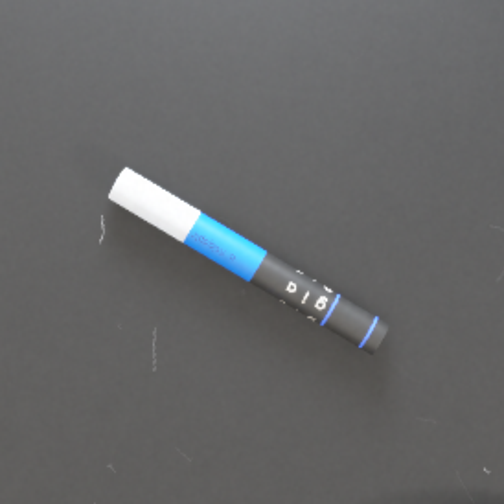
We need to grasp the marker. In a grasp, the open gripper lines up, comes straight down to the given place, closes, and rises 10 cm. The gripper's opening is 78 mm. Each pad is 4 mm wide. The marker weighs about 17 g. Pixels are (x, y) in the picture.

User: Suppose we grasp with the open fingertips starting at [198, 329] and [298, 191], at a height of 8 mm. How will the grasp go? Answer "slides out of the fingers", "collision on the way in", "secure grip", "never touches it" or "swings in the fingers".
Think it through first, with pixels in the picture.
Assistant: Way in: clear.
The fingers overlap it by 8 mm from their tips.
Width at the pads: 15 mm
Once gripped, the pads press on it about 5° from head-on.
Weight: about 17 g
Center of mass: [247, 260], 0 mm horizontally from the middle of where it's gripped
The pads can hold that.
Answer: secure grip
